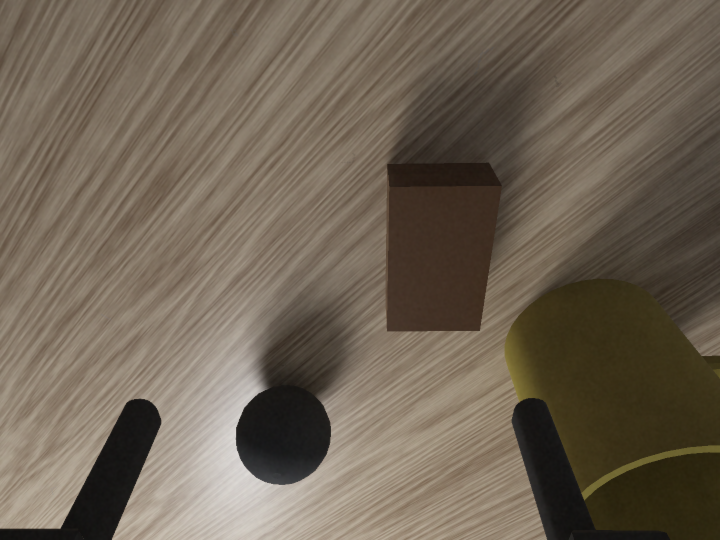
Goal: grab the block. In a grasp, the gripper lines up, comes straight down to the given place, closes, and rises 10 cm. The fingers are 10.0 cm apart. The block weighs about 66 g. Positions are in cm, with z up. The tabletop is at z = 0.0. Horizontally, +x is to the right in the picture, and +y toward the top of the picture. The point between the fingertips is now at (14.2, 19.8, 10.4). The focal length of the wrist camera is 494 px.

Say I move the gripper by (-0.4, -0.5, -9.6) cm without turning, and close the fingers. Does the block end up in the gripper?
No.

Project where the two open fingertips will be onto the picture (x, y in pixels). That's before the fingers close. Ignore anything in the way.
(227, 251) and (448, 249)

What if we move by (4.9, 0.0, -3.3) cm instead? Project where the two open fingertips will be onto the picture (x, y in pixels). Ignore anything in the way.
(337, 337) and (634, 336)

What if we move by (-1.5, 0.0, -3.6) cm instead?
(153, 328) and (441, 327)

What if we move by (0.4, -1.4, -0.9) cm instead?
(193, 418) and (510, 418)

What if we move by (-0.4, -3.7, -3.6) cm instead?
(203, 401) and (461, 401)
